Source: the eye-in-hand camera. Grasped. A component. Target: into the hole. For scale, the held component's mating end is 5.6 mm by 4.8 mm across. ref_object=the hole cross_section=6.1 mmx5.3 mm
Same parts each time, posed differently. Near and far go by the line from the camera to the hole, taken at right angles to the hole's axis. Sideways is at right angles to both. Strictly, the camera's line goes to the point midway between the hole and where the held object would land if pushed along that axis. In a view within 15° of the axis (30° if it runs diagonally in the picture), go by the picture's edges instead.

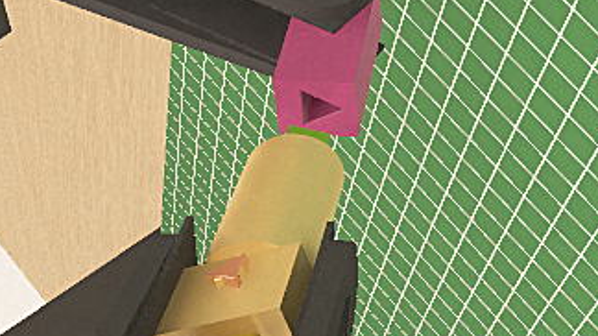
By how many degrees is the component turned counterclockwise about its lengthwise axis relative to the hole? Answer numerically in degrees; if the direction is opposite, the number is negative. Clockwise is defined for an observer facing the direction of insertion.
18
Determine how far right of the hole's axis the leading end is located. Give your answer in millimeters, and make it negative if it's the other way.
0
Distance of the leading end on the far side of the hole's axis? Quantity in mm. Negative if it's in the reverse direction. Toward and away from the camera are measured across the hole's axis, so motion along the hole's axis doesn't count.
2
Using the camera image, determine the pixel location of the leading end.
(307, 138)
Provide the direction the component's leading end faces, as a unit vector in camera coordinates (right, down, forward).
[0.01, -0.40, 0.92]

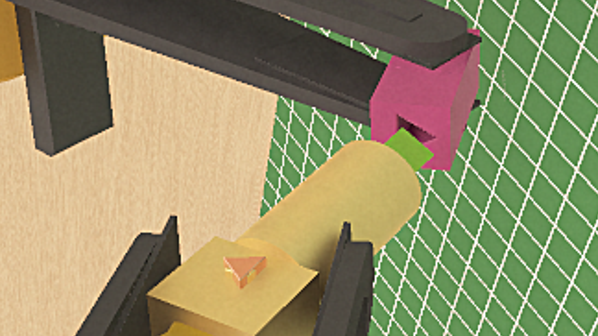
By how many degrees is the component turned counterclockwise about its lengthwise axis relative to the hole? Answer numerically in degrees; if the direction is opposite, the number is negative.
0
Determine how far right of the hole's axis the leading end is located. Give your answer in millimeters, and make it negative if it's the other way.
1
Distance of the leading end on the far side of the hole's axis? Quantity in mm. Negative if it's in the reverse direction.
-2
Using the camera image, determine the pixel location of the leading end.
(413, 147)
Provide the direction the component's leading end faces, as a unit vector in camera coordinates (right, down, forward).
[0.43, -0.37, 0.83]

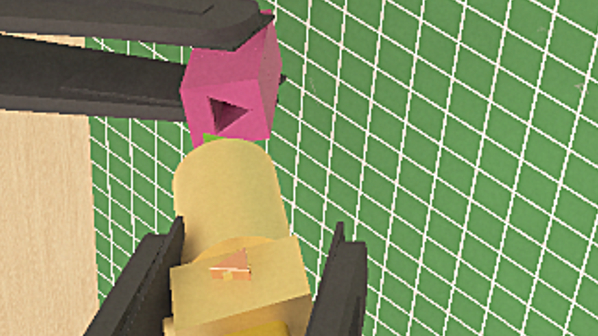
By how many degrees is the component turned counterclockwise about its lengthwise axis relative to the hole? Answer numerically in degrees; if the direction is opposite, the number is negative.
1
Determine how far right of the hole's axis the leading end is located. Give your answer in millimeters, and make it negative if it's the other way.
0
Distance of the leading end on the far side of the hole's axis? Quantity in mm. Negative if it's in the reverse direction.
-3
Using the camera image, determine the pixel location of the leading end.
(219, 146)
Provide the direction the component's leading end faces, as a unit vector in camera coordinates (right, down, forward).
[-0.30, -0.35, 0.88]

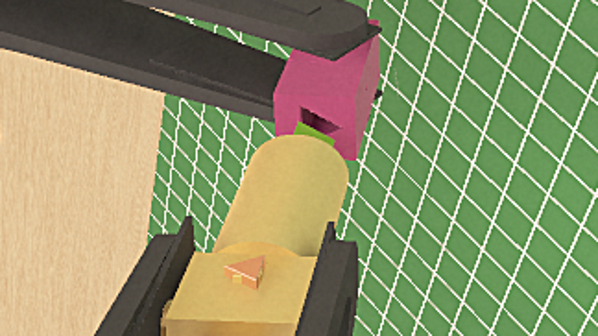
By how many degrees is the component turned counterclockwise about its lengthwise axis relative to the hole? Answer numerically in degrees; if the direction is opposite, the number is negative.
0
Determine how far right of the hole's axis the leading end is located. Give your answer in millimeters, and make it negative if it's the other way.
0
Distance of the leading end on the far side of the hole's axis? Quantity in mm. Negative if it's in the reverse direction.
0
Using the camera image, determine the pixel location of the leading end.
(311, 138)
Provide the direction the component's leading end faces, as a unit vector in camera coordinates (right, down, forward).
[0.01, -0.40, 0.92]
